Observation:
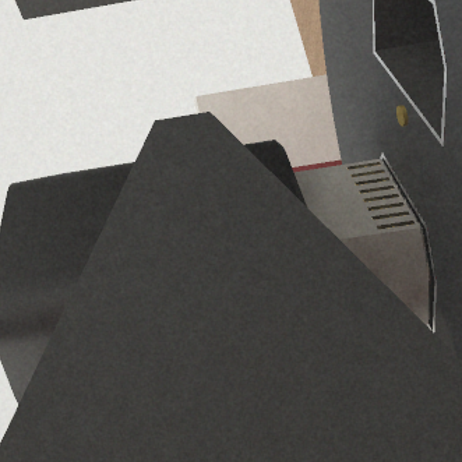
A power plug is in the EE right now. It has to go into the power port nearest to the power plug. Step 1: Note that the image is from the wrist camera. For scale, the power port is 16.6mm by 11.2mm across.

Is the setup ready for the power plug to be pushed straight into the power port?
Yes. It's lined up and straight, so slide it straight in.

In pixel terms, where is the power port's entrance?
(402, 232)

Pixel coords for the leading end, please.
(400, 230)

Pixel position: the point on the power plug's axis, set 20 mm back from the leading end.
(211, 258)

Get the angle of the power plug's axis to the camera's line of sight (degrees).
75.2

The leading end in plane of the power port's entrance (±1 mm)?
Yes

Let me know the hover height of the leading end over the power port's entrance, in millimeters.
0

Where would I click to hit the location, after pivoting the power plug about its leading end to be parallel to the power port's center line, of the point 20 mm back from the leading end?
(211, 259)

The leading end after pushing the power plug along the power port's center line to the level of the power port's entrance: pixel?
(402, 230)
